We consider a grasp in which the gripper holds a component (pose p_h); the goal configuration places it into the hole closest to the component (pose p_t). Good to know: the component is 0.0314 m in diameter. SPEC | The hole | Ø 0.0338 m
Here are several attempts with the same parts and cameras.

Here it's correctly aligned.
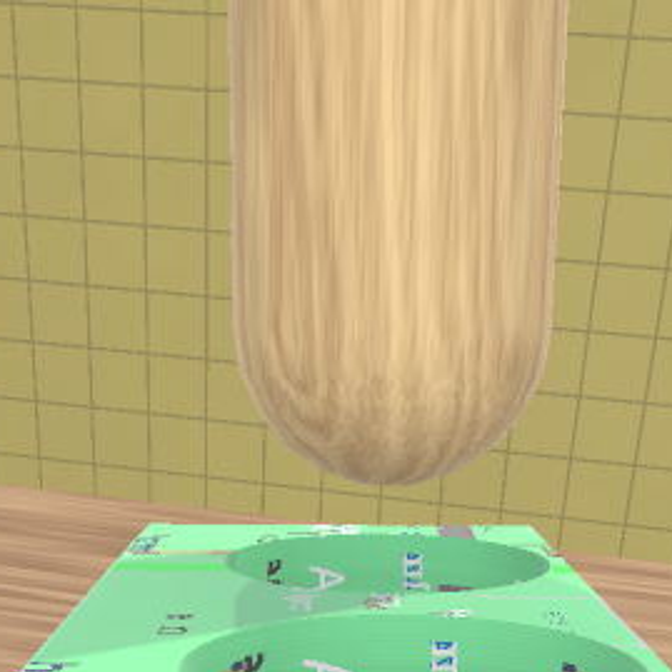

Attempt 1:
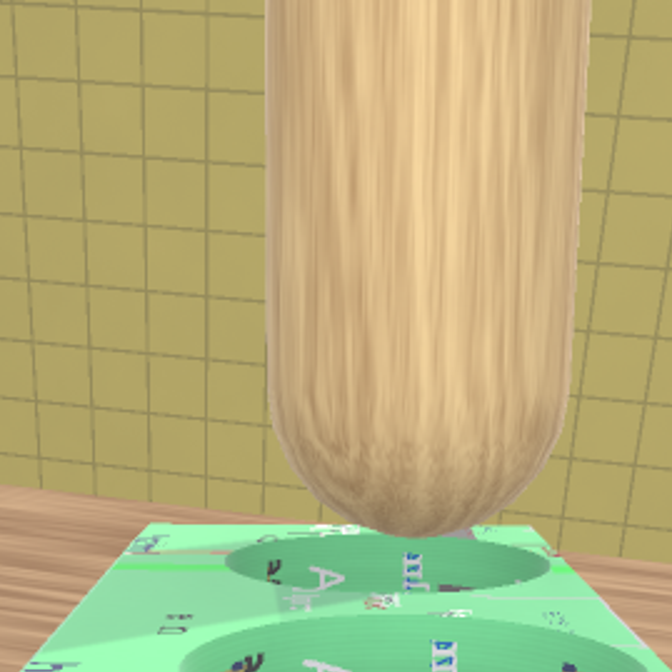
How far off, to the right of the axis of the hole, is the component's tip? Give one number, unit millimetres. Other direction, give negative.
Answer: 2.8
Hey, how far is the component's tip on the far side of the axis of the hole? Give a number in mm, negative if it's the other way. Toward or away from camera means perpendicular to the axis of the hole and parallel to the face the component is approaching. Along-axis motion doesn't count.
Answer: 5.7
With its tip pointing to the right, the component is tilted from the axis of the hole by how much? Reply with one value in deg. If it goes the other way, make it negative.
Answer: 0.0
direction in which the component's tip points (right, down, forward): [-0.01, 0.96, 0.27]
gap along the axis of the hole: 1.9 mm

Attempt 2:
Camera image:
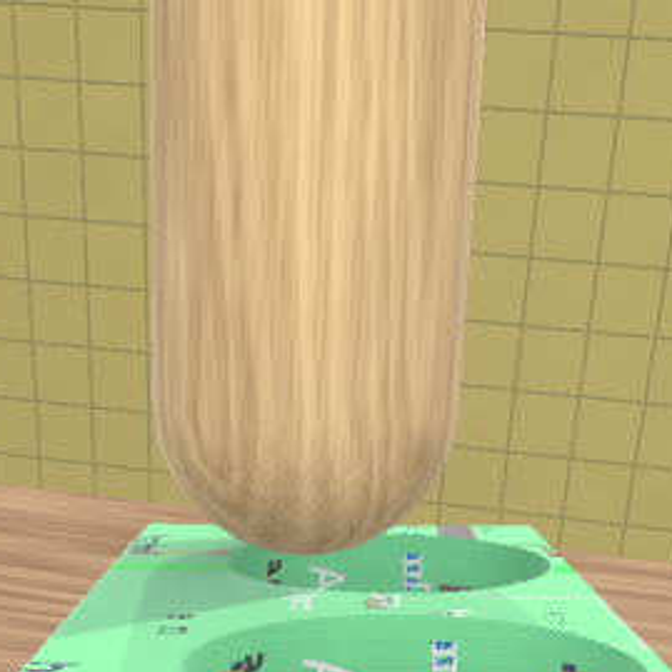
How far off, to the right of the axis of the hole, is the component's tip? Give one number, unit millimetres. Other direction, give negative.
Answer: -9.1
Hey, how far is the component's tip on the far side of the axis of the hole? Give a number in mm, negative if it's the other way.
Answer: 4.1
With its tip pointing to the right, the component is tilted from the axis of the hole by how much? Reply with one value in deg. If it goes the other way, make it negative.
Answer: -1.8
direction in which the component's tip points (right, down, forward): [-0.04, 0.94, 0.33]
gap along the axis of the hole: 0.4 mm

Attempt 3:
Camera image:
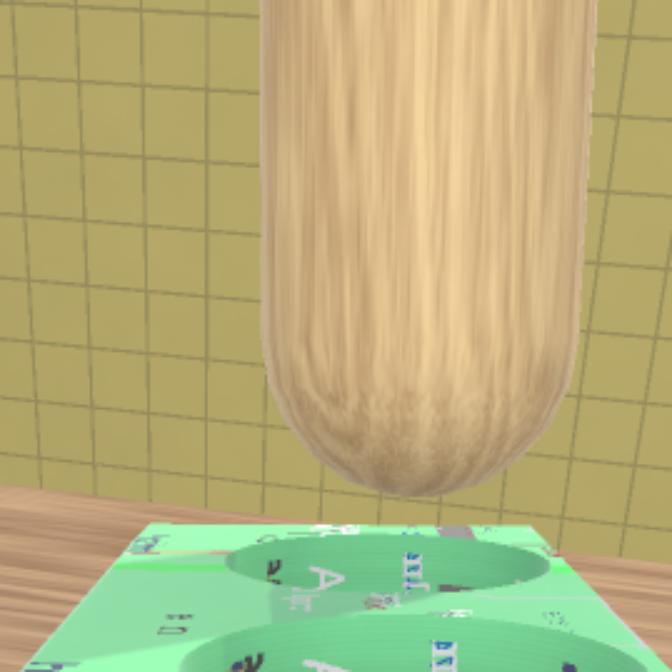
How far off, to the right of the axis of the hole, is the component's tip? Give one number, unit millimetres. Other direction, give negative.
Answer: 2.8
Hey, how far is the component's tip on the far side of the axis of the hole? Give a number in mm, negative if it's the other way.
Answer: 0.9
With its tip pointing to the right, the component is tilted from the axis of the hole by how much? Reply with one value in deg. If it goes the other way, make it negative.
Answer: 0.0
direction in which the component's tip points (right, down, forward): [-0.01, 0.96, 0.27]
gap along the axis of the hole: 6.9 mm

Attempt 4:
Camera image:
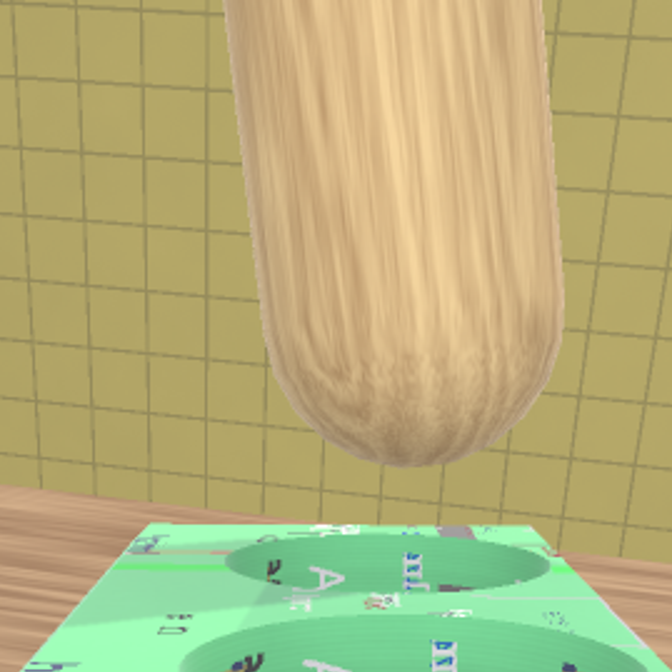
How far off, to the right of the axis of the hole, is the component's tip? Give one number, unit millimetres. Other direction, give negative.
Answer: 4.0
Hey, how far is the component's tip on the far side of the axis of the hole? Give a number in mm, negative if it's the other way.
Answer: 6.7
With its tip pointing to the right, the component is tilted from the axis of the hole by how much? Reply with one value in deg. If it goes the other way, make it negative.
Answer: 7.2
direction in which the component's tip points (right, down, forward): [0.12, 0.97, 0.19]
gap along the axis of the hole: 9.2 mm

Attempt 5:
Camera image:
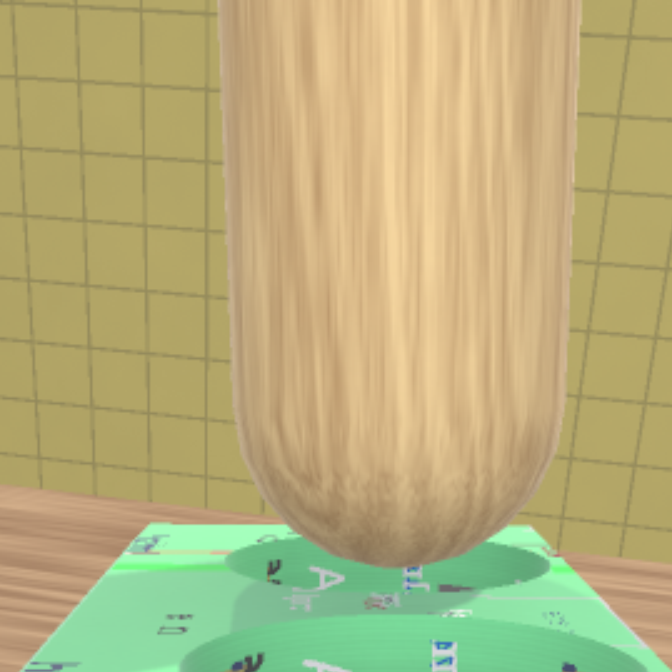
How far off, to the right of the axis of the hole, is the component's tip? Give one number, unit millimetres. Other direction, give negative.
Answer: 1.1
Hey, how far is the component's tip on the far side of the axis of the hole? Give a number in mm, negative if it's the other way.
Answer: -6.6
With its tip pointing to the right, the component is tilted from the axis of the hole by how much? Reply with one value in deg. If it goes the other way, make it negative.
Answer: 1.1
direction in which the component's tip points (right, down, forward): [0.02, 0.95, 0.30]
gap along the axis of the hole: 1.1 mm

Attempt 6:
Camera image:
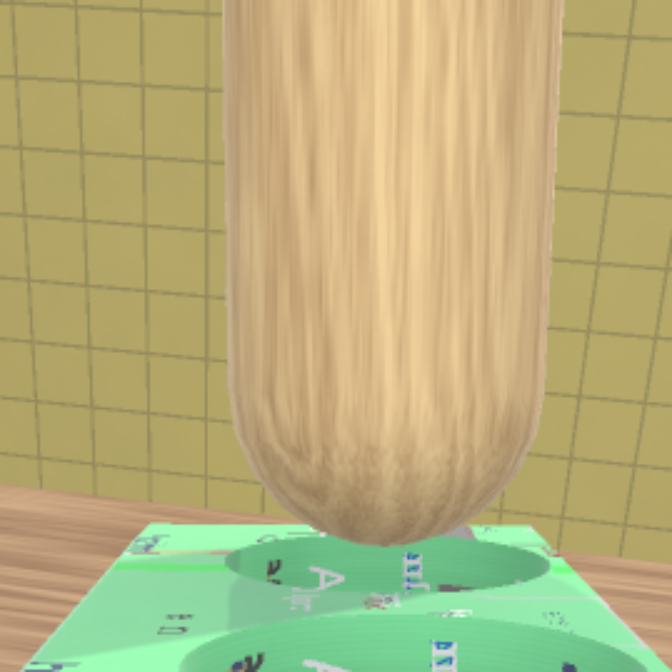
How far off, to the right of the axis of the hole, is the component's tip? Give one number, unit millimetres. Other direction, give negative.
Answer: -0.4
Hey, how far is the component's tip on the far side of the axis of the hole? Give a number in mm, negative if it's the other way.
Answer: -0.8
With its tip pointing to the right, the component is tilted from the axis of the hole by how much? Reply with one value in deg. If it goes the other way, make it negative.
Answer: 0.1
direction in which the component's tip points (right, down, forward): [0.00, 0.96, 0.27]
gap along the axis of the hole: 2.1 mm

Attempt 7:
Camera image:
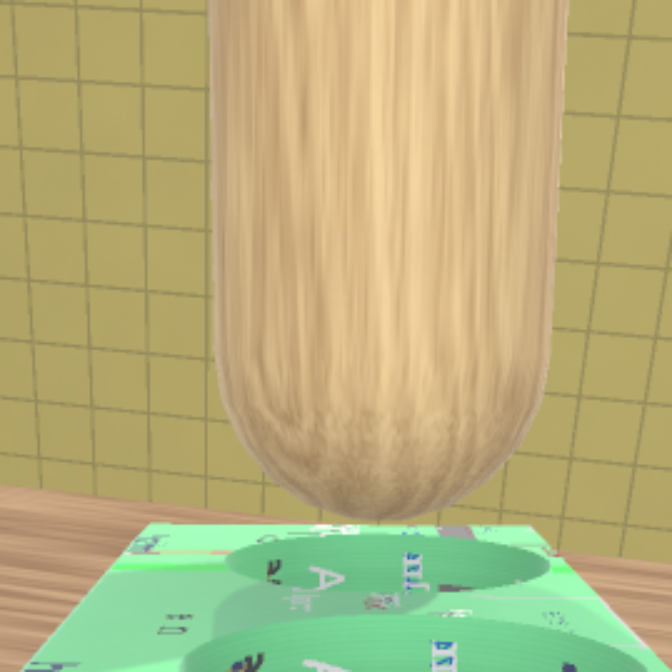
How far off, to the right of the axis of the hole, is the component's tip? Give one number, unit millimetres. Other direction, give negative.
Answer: -0.9
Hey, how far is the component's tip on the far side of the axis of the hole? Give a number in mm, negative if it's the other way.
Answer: -7.6
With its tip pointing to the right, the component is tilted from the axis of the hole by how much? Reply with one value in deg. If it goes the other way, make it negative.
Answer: 0.0
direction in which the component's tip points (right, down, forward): [-0.01, 0.97, 0.26]
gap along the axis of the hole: 5.7 mm
